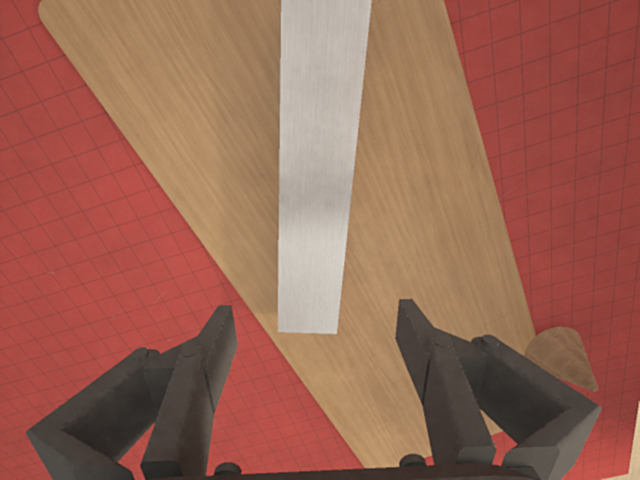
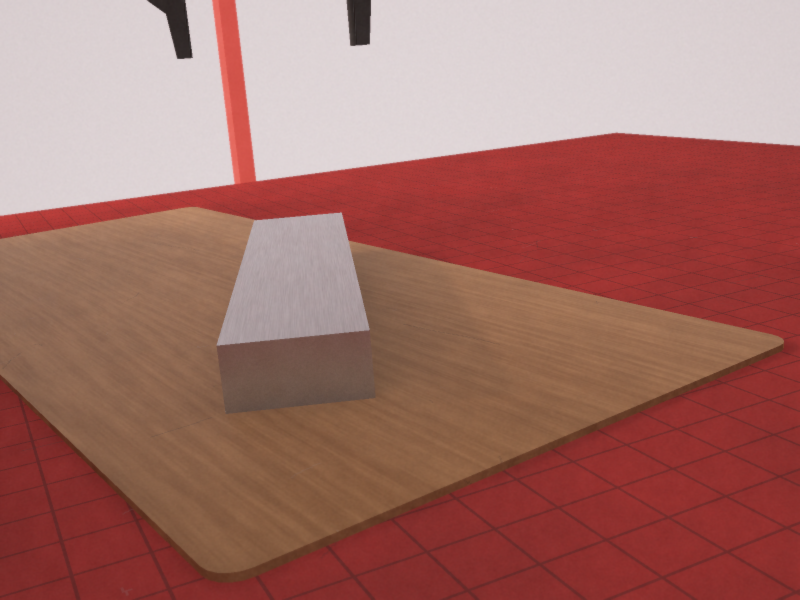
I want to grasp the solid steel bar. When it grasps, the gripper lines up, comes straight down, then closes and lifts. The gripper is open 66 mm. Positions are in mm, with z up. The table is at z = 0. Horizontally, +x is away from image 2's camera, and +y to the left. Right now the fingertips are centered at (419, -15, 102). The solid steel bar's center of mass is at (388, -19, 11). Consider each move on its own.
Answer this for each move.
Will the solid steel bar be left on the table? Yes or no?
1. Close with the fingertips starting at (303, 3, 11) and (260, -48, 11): Yes
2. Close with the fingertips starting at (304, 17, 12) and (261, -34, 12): Yes
